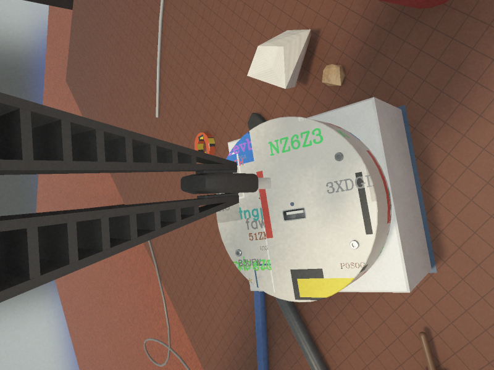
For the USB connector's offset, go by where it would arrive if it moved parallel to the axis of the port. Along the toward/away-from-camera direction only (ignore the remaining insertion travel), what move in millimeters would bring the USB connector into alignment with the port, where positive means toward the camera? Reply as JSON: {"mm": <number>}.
{"mm": -4.8}
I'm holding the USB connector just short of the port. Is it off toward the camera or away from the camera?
It's off toward the camera.
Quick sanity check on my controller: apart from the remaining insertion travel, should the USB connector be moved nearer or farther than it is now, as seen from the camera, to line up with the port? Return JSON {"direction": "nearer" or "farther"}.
{"direction": "farther"}
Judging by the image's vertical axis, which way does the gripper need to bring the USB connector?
Down
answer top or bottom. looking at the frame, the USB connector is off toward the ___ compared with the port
top
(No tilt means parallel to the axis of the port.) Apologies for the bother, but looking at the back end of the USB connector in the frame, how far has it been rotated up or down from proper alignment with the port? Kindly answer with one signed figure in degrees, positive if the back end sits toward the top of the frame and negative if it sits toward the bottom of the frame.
+2°
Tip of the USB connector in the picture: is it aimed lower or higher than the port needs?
lower
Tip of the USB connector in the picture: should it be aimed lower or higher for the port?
higher
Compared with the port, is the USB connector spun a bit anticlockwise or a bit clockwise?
clockwise
